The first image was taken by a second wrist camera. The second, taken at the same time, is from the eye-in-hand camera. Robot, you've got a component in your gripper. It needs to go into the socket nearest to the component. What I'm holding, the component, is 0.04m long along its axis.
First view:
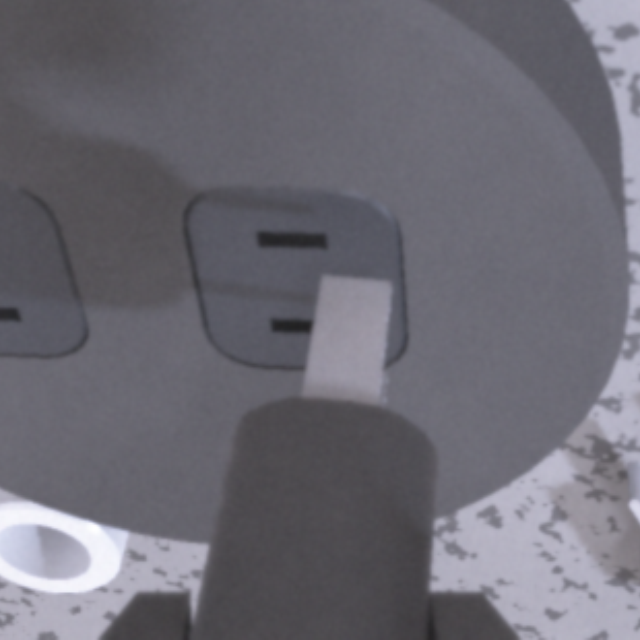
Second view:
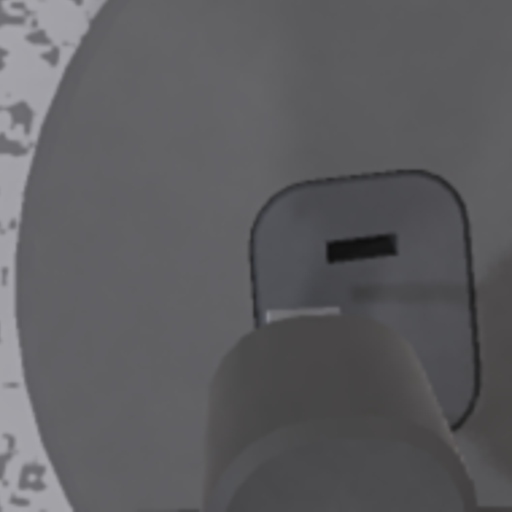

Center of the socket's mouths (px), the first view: x=297, y=284
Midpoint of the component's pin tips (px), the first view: x=356, y=327
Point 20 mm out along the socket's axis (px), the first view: x=267, y=449
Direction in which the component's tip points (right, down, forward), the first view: [0.13, -0.63, 0.77]
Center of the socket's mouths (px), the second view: x=366, y=313
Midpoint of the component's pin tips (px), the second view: x=302, y=386
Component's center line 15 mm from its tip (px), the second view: x=314, y=455
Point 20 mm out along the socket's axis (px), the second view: x=393, y=387
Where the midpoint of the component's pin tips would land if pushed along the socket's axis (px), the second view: x=297, y=356
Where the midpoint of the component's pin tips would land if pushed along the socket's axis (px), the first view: x=364, y=264
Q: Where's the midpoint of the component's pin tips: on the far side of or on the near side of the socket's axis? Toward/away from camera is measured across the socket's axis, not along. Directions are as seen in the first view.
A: Near side
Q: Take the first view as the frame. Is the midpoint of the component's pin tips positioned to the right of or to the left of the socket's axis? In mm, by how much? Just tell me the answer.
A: 6.2 mm right
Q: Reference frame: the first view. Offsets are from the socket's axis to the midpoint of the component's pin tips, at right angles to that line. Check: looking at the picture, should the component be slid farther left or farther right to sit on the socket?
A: Farther left
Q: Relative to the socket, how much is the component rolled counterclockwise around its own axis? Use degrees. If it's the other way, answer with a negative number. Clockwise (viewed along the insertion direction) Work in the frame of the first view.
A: -5
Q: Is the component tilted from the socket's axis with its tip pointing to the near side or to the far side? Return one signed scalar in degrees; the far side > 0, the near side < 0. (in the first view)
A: 0
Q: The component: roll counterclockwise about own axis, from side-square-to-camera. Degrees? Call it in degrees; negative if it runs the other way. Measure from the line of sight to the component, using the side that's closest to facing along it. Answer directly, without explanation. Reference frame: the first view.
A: 4
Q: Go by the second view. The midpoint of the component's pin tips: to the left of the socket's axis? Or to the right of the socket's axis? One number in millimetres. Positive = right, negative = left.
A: -7.5
